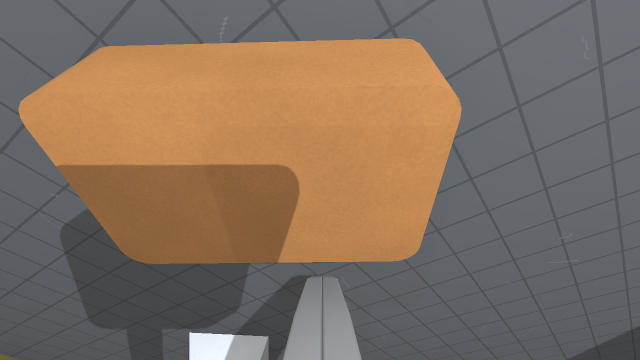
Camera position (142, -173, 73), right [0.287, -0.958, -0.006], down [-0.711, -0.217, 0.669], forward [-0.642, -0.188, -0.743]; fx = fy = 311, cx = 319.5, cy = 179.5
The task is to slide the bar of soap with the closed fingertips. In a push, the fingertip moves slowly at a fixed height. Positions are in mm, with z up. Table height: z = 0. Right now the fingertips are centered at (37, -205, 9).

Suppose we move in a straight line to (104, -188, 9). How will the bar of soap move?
It slides, and turns counterclockwise by about 30° (seen from above).
